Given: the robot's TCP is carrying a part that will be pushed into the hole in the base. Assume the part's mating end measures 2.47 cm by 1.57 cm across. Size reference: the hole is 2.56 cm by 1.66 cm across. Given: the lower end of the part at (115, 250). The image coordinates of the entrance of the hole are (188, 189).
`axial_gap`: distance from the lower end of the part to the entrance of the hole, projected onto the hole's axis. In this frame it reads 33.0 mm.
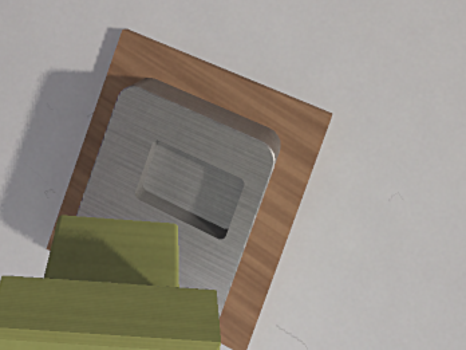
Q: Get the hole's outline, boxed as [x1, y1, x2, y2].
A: [133, 138, 245, 241]

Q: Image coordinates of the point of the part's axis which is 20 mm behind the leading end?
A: (106, 337)

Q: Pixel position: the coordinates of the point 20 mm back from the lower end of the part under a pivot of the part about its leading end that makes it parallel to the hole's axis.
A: (75, 298)

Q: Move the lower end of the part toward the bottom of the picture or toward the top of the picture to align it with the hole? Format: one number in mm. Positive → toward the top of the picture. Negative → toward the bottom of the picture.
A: 2.4

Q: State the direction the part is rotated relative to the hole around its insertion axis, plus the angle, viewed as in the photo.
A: counterclockwise, 12°

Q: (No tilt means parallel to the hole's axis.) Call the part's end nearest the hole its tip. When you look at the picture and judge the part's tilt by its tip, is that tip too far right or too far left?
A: The tip is too far left.

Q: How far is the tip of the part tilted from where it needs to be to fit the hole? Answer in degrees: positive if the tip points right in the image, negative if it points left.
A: -15°

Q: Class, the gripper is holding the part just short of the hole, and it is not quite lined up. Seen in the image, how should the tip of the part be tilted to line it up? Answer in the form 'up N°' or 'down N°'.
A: down 20°

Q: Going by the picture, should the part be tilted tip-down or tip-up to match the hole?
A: tip-down
